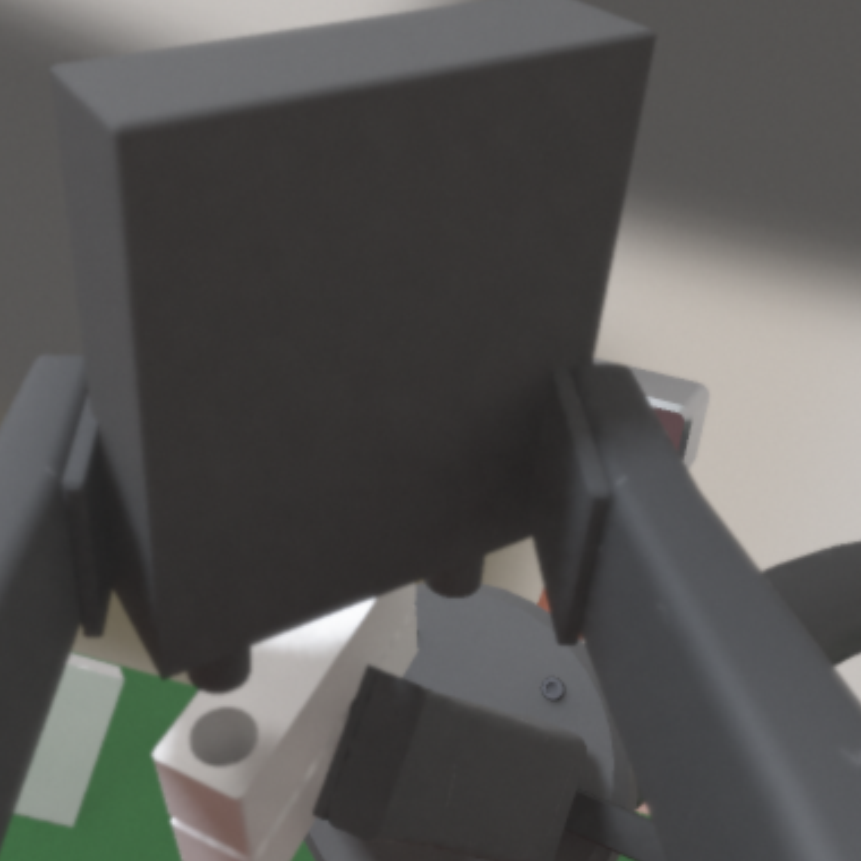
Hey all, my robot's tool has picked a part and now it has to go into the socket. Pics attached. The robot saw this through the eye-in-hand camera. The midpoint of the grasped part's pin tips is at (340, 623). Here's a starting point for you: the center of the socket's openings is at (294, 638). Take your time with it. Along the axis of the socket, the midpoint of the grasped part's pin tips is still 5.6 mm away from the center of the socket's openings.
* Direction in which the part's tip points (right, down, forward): [-0.01, 0.82, 0.57]
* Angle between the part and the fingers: 90°
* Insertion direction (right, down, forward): [0.09, 0.80, 0.60]
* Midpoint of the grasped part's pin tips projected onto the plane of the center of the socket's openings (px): (343, 651)
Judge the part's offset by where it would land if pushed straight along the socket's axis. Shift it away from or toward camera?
Away
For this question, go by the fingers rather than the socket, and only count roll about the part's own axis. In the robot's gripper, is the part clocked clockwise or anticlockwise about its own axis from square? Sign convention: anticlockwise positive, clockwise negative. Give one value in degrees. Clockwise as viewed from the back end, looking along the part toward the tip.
29
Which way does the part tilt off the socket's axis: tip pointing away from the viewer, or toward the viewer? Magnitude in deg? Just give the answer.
2° toward
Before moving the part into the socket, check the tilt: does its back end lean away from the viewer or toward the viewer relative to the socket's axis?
Away
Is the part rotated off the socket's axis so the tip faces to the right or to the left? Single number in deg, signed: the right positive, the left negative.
-6
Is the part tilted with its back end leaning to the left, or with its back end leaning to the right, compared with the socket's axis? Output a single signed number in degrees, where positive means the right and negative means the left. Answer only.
6
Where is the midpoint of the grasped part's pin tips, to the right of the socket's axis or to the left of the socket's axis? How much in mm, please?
6 mm right
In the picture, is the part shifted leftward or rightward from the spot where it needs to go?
It's shifted rightward.
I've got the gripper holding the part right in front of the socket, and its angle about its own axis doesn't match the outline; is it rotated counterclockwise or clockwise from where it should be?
It's rotated 32° clockwise from where it should be.
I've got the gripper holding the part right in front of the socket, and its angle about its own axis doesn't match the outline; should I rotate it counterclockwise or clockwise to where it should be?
Rotate it 32° counterclockwise.
